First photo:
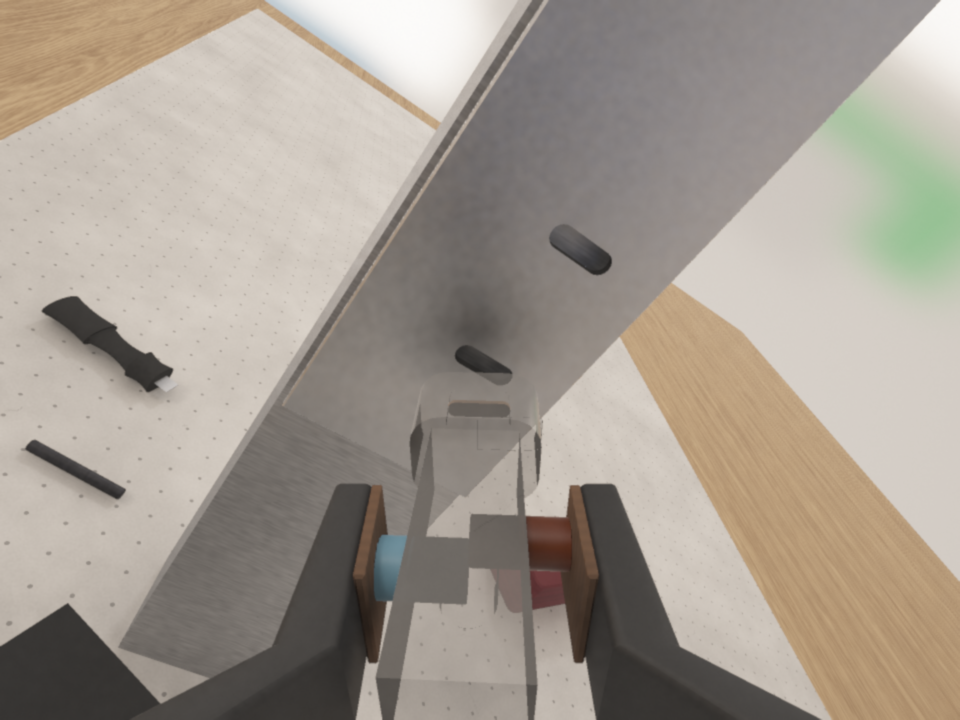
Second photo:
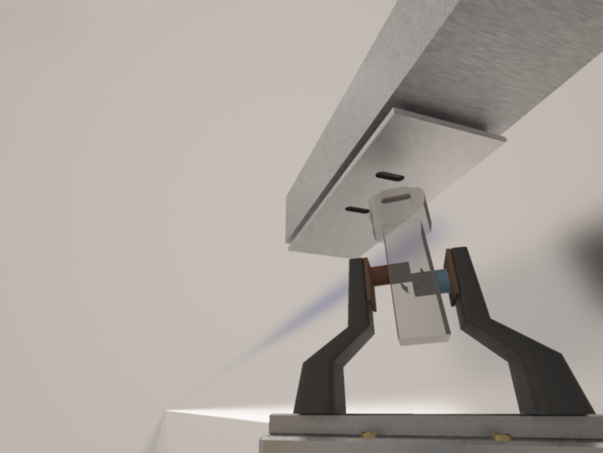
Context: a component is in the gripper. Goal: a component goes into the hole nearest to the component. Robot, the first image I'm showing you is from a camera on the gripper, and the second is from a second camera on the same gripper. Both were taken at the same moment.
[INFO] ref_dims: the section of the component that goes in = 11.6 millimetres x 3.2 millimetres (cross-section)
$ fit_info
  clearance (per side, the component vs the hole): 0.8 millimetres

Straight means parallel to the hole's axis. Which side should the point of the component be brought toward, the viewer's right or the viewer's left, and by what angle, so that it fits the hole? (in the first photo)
The viewer's left, 3°

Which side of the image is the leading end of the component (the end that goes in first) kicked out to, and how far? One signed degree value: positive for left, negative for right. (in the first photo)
-3°

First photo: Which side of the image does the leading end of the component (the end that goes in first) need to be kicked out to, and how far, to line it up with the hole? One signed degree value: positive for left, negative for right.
3°

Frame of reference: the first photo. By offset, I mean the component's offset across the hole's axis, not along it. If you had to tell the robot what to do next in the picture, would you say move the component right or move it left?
I'd say move it right.

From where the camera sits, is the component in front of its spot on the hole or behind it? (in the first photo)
behind

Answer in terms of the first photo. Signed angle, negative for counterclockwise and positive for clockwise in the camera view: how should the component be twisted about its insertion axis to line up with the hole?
35°

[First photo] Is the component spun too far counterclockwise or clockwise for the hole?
Counterclockwise
